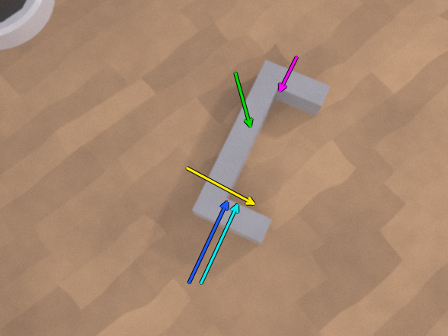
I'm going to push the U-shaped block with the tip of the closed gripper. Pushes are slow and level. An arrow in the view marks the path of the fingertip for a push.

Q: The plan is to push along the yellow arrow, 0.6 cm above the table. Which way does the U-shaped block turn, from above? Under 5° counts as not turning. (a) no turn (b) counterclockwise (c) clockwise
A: b
